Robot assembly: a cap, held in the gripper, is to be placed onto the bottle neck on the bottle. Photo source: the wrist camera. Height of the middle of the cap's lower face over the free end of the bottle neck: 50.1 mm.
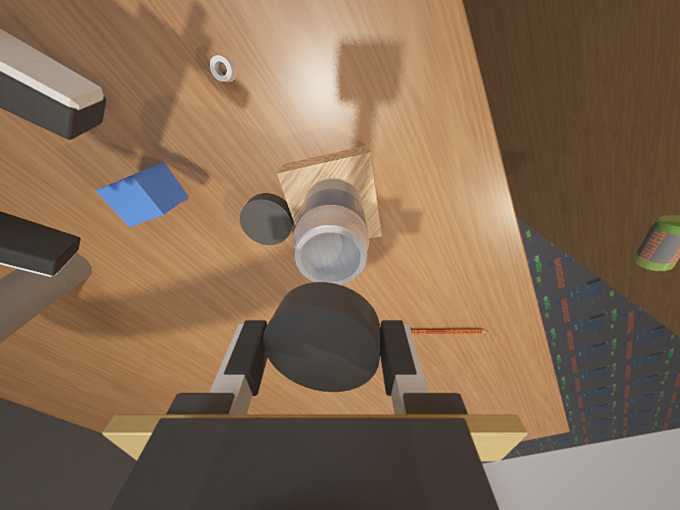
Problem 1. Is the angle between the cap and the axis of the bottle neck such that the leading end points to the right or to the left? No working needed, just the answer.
right
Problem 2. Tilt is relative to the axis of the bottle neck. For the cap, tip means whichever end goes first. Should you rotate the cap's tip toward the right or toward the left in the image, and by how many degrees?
Toward the left, 9°
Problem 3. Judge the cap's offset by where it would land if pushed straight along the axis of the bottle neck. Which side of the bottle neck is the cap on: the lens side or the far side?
the far side
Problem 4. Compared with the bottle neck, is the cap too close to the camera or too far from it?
Too far
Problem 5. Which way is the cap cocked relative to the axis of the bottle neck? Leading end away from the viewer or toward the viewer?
away
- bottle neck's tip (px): [330, 258]
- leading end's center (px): [327, 325]
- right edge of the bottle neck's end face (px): [365, 260]
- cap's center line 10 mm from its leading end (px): [323, 339]
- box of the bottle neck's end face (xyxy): [294, 227, 365, 285]
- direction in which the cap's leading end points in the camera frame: [0.15, -0.45, 0.88]
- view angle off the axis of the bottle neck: 35°
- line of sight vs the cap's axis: 44°
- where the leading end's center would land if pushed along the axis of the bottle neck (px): [330, 267]
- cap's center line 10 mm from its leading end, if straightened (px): [326, 341]
